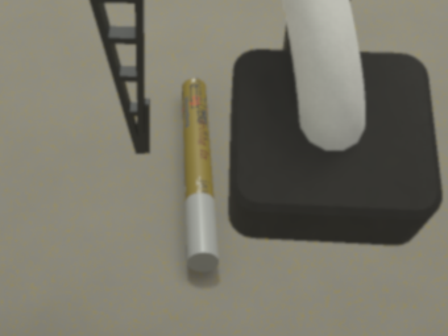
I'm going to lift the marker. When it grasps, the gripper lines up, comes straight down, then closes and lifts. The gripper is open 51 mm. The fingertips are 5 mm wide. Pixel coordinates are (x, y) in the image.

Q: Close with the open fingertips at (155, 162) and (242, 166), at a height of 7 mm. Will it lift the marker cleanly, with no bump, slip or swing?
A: Yes.
